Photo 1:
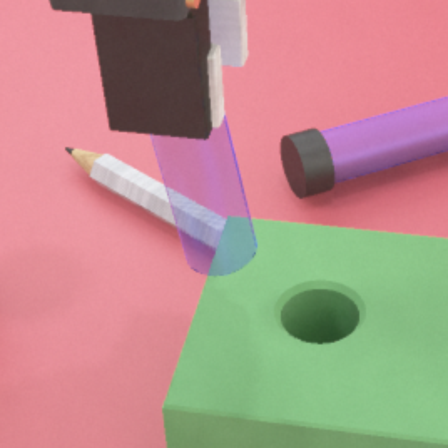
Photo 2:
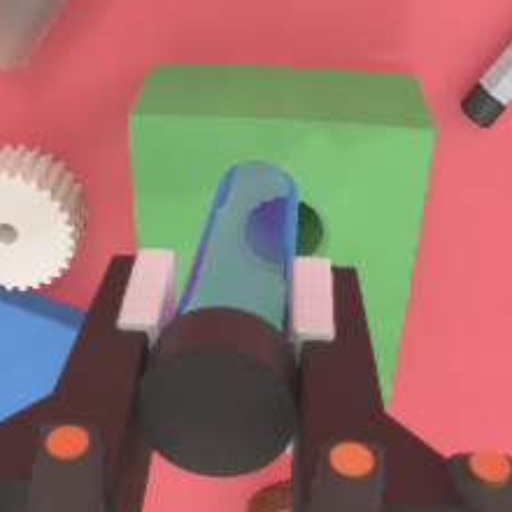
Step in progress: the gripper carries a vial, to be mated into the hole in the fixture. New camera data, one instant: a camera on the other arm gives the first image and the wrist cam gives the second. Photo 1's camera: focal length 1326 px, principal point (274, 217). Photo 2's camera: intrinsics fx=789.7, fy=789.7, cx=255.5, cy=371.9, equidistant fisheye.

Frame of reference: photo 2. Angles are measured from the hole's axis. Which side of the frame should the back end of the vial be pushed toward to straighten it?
Right

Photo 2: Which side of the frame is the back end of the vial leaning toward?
Left

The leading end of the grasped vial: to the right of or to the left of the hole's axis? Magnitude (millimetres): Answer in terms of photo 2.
left, 6.3 mm

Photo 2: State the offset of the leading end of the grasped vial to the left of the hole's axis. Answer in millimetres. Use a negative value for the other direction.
6.3

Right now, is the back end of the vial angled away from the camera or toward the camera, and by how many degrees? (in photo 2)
Toward the camera, 8 degrees

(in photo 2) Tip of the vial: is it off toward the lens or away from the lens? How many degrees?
Away from the lens, 8°

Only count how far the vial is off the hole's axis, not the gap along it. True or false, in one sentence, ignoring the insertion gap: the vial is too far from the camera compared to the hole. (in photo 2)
False, it is not too far from the camera.

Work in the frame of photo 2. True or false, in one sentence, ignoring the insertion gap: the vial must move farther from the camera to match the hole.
True, it must move farther from the camera.
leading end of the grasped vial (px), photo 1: (222, 253)
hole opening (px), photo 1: (320, 311)
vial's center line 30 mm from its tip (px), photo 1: (195, 153)
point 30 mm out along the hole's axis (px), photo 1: (319, 217)
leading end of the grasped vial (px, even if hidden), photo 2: (257, 197)
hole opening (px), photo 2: (283, 235)
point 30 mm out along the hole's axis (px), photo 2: (280, 310)
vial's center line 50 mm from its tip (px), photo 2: (233, 317)
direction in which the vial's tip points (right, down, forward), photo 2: [0.07, -0.55, 0.83]
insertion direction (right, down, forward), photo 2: [0.05, -0.67, 0.74]
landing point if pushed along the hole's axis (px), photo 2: (261, 153)
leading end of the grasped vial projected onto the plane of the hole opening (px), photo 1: (226, 318)
